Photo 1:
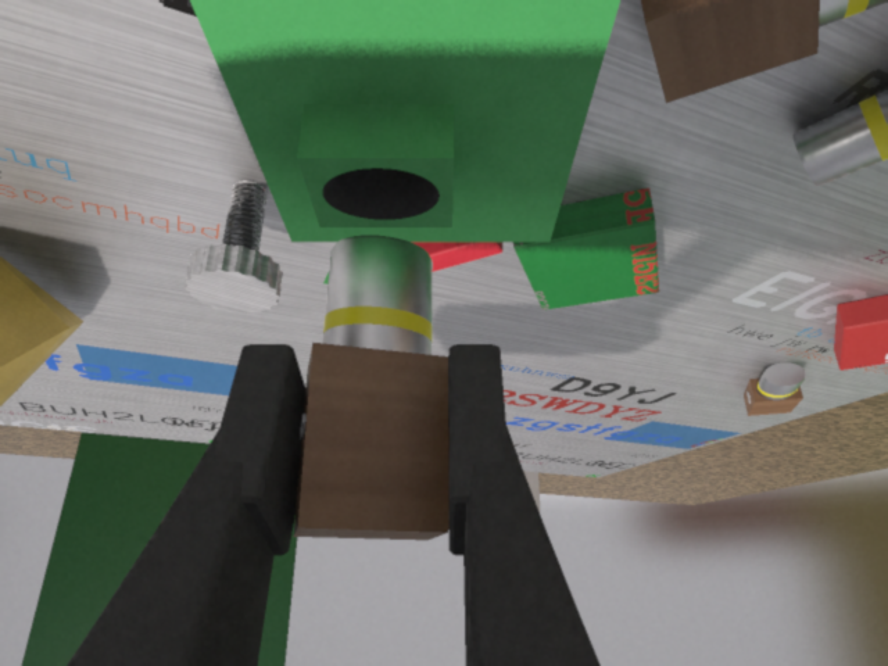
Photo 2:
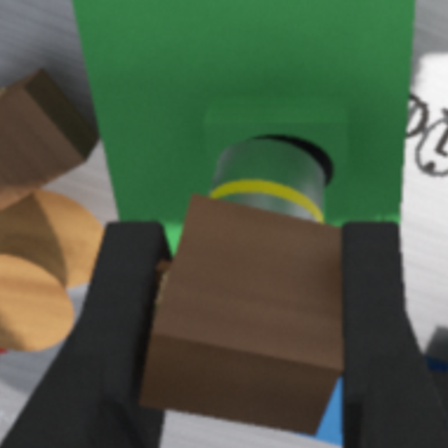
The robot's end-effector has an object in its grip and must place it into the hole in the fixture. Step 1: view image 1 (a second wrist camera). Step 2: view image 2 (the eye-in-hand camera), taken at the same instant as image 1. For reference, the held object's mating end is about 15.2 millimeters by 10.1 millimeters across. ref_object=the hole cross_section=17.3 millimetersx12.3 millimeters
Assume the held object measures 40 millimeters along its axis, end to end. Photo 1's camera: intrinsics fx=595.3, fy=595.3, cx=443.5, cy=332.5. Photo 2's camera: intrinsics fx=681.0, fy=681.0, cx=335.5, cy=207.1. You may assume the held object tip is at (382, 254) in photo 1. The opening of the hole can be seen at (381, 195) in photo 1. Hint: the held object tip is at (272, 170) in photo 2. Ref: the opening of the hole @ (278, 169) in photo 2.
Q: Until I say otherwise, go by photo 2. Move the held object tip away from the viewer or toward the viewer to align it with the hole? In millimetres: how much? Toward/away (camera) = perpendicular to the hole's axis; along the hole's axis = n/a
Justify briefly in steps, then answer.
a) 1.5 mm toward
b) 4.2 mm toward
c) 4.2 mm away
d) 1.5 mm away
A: Photo 2: leading end at (272, 170), hole at (278, 169)
Photo 1: leading end at (382, 254), hole at (381, 195)
Let g be the gap along the axis, d the offset away from photo 2's camera, and s the offset to the right in photo 2
s ≈ -0.9 mm
In photo 2 it looks 0.2 mm out along the axis: 0.51 g + 0.86 d + 0.01 s = 0.2
In photo 1 it looks 8.5 mm out along the axis: 0.8 g - 0.6 d - 0.03 s = 8.5
Solving: g = 7.5 mm, d = -4.2 mm
Answer: c
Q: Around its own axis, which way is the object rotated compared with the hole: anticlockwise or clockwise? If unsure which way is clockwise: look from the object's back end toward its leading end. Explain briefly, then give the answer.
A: Across its leading end, its midline runs from (222, 158) to (320, 182)
Matched to the hole, that would run from (222, 170) to (322, 170)
So it's rolled about 16° clockwise
Answer: Clockwise
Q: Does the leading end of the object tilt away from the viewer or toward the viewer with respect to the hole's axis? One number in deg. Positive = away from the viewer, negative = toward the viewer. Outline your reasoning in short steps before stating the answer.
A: Leading end at (272, 170)
30 mm back along its center line: (249, 315)
If it were straight, that would be at (249, 315)
The difference has a component of 0.0 px toward the viewer
At about 7.08 px/mm, that's 0.0 / 7.08 = 0.0 mm
Its back end leans asin(0.0 / 30) = 0° that way
Answer: 0
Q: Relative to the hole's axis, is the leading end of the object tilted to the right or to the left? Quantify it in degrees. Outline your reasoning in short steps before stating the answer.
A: Leading end at (272, 170)
30 mm back along its center line: (249, 315)
If it were straight, that would be at (249, 315)
The difference has a component of 0.0 px to the left
At about 9.59 px/mm, that's 0.0 / 9.59 = 0.0 mm
Its back end leans asin(0.0 / 30) = 0° that way
Answer: 0 degrees
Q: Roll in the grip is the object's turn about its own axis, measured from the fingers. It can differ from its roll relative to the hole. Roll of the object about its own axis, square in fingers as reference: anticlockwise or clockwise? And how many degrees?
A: 16 degrees clockwise
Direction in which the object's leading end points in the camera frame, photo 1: [0.00, -0.91, 0.41]
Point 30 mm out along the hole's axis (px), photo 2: (260, 299)
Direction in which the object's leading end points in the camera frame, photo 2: [0.00, -0.55, 0.83]
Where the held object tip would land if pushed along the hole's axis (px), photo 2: (276, 145)
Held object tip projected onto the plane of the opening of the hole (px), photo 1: (384, 212)
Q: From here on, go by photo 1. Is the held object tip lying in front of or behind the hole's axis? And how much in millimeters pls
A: 4.2 mm behind
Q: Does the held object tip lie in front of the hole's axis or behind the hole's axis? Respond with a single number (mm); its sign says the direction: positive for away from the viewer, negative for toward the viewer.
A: 4.2
